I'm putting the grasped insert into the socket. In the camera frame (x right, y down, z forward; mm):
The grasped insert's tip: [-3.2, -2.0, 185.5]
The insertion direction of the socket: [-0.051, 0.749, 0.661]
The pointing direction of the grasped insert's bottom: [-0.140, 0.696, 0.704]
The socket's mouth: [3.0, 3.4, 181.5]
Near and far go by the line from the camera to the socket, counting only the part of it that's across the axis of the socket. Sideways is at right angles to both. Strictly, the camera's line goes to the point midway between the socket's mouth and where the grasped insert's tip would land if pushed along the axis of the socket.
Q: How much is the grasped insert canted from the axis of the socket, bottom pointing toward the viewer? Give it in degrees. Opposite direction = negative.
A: -3.7

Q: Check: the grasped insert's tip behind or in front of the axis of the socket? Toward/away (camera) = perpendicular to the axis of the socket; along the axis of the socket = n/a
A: Behind

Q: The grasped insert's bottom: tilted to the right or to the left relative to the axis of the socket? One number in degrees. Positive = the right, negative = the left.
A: -5.3

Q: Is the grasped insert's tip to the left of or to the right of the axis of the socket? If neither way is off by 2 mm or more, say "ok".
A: Left
